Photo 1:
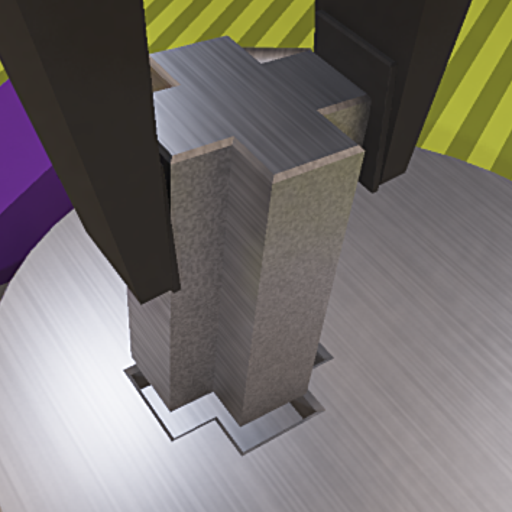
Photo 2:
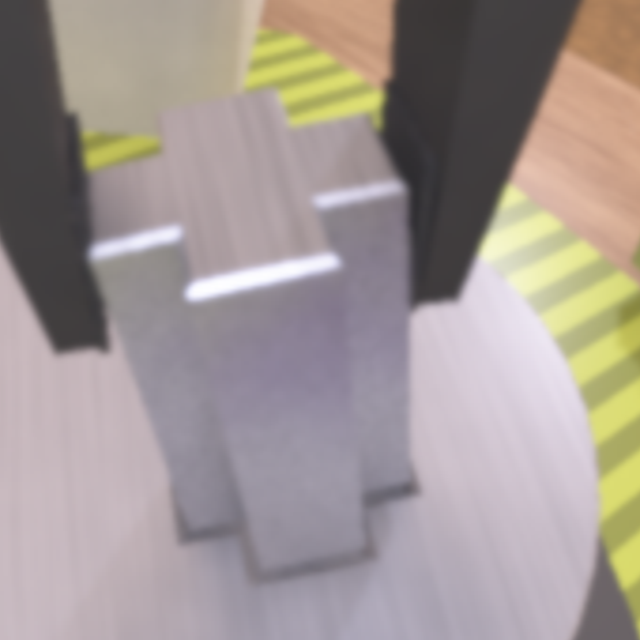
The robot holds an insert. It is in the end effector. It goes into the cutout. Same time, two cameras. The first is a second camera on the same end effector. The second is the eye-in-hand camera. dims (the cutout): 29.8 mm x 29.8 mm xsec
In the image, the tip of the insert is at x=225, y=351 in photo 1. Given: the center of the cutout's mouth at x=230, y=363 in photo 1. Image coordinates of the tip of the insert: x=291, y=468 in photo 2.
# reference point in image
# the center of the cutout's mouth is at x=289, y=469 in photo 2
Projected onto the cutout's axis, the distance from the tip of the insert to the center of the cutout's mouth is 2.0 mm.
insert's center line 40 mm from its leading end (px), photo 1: x=243, y=147
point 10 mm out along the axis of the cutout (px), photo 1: x=232, y=324
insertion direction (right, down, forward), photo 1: [-0.06, 0.64, 0.77]
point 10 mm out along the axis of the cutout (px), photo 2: x=282, y=422
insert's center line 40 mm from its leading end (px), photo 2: x=247, y=230
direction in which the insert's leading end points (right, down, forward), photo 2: [0.14, 0.58, 0.80]
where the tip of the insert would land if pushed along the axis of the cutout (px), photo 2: x=292, y=477
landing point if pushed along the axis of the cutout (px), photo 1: x=224, y=359
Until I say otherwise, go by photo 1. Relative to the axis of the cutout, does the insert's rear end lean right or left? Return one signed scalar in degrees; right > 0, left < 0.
+1.2
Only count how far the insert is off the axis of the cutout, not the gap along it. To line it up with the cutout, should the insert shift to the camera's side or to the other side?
the camera's side
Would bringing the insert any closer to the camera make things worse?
No
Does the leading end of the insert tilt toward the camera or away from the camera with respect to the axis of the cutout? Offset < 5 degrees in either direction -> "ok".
ok
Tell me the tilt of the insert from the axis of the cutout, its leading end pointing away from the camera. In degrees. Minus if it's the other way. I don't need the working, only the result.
-0.9
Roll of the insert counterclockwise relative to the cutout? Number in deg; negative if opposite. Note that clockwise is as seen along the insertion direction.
0.0
